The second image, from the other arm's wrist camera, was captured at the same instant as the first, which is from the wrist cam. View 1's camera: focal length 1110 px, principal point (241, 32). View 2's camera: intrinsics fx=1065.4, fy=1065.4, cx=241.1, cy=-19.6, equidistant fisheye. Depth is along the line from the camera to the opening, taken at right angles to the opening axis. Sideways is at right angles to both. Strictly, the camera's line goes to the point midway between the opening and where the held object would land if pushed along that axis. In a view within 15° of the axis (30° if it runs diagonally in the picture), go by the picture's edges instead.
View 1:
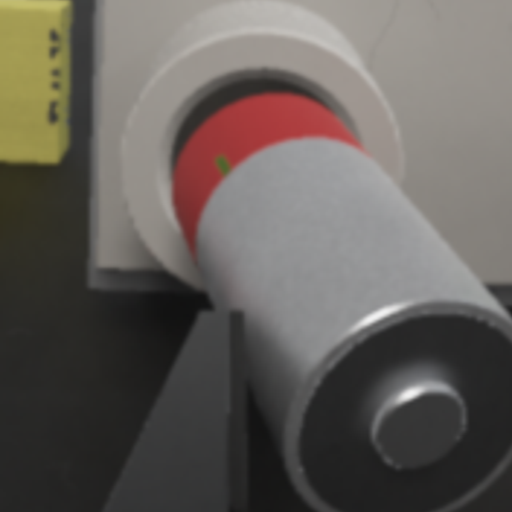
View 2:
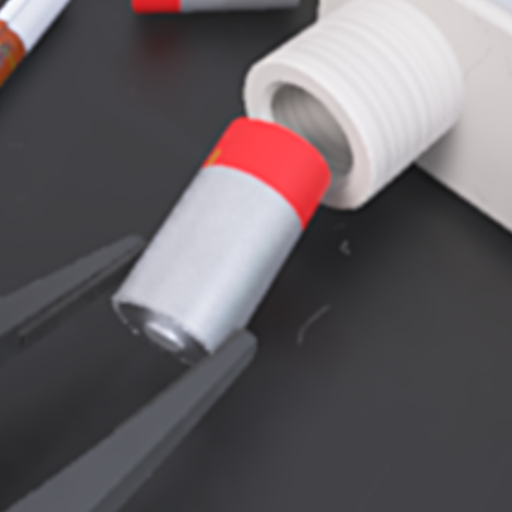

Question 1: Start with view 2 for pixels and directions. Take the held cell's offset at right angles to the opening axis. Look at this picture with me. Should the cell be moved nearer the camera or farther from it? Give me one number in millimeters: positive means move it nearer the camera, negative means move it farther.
-1 mm
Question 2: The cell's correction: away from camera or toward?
Away from the camera.
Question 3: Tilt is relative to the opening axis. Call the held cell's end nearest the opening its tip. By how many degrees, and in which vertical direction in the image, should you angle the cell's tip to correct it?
18° down
